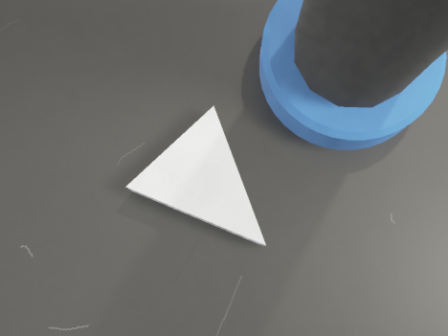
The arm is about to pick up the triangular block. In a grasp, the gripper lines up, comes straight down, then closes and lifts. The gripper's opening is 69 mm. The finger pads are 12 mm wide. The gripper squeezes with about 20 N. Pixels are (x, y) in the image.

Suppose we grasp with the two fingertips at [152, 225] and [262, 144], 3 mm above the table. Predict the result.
It's held firmly, and lifts cleanly.
